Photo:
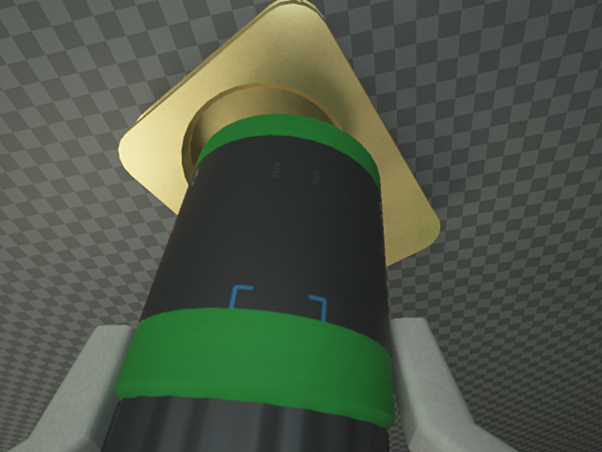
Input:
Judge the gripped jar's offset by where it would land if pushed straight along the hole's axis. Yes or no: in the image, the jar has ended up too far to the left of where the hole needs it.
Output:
No
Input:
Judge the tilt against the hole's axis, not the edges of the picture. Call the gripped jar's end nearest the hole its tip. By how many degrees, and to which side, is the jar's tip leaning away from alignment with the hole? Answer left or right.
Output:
5 degrees, right
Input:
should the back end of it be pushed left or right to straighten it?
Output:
right
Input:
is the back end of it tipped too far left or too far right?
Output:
left
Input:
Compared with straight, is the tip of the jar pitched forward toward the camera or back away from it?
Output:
The tip is pitched forward toward the camera.
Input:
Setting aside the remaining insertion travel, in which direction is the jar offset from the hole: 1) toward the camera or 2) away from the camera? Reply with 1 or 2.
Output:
1
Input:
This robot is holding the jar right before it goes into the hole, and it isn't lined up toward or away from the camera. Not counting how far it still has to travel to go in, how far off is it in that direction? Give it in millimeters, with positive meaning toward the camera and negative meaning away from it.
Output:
+6 mm
